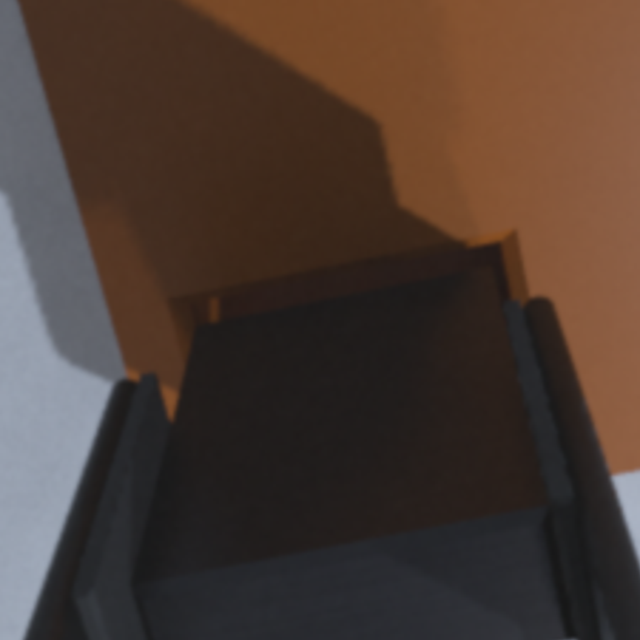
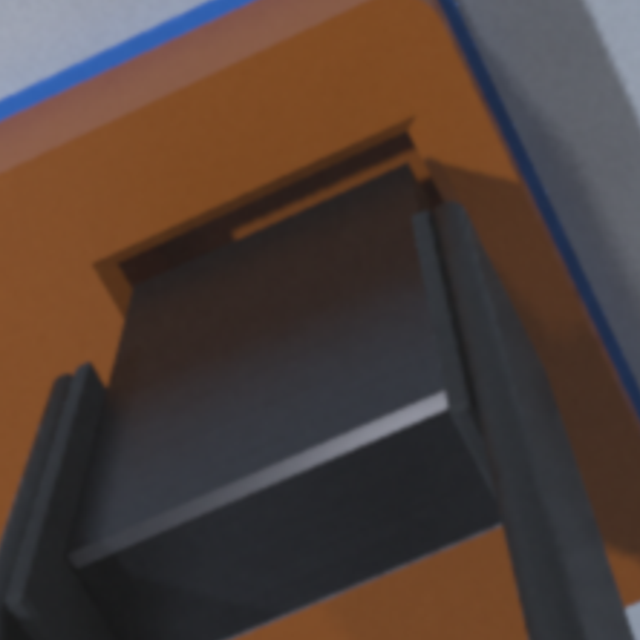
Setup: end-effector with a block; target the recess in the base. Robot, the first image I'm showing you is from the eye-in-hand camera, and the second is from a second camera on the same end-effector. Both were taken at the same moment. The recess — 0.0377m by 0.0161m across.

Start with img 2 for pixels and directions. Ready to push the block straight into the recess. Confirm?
Yes. It's lined up and straight, so push it straight in.
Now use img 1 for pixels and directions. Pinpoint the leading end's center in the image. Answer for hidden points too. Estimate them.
(355, 343)
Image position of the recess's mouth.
(358, 340)
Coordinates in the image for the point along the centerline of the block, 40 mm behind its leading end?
(355, 550)
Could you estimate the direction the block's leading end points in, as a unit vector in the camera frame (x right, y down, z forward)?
[-0.02, -0.27, 0.96]
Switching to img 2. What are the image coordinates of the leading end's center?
(295, 269)
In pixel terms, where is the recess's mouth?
(291, 262)
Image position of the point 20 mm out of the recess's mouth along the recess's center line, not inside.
(289, 348)
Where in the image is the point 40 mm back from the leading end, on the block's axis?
(293, 474)
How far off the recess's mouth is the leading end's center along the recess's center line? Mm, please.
1.4 mm
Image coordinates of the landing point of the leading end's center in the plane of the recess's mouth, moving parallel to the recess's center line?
(295, 263)
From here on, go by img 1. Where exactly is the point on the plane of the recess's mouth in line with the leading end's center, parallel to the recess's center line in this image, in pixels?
(355, 337)
